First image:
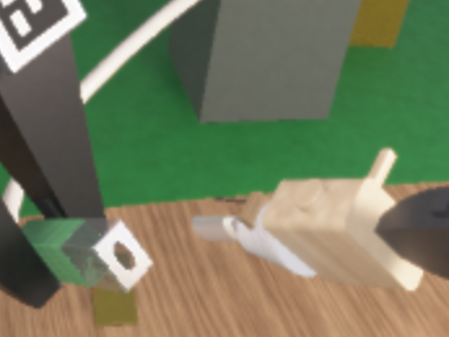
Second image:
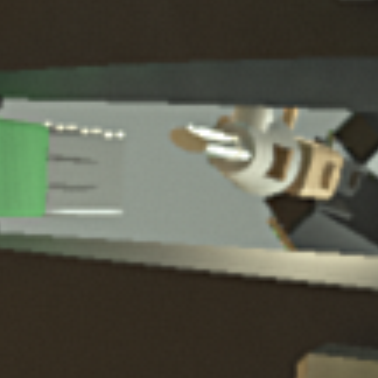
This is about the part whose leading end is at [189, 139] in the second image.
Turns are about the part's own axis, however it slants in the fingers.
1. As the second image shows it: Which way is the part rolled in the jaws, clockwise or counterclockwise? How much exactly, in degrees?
counterclockwise, 30.9 degrees
